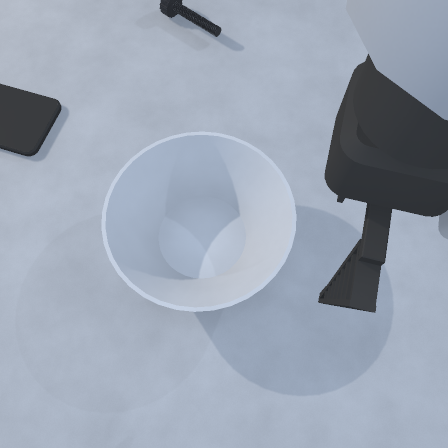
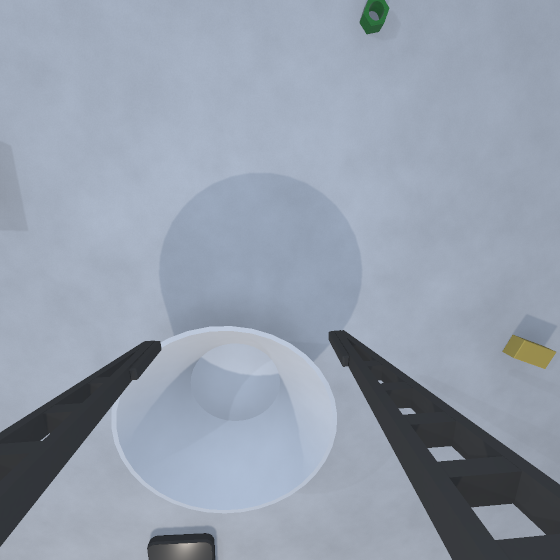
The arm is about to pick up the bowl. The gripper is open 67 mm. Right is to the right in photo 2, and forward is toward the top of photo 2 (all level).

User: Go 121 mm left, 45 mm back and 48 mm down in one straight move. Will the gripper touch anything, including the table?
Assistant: No.
